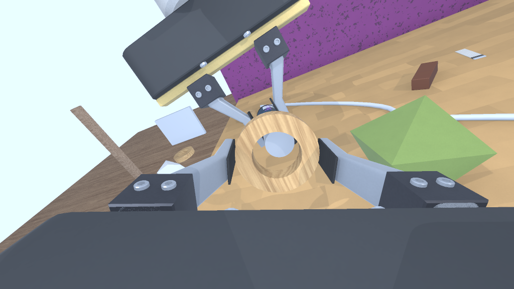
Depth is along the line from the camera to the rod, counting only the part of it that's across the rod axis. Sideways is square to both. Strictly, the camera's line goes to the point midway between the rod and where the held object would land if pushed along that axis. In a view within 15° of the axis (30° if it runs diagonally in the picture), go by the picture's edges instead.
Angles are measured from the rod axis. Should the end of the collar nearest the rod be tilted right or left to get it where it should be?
left
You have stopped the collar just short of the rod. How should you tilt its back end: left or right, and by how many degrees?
Right, 3°
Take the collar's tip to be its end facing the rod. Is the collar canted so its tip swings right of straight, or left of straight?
Right
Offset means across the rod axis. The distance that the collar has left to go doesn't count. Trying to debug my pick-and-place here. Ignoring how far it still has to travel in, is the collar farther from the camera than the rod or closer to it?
Farther
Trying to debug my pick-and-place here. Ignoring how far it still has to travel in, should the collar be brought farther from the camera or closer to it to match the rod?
Closer
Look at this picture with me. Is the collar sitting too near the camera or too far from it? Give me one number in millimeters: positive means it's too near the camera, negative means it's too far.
-2 mm
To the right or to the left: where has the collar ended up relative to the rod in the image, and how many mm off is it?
To the left, 3 mm
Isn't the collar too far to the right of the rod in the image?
No
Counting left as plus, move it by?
-3 mm
